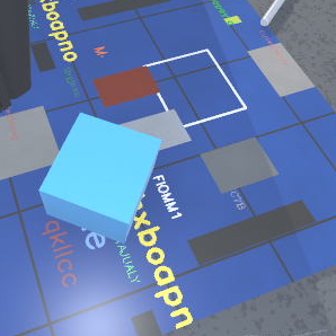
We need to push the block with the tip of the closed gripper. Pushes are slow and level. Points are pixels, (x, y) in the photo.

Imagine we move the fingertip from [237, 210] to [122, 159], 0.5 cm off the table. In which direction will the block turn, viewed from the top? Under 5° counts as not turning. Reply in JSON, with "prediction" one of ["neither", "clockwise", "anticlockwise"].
{"prediction": "anticlockwise"}
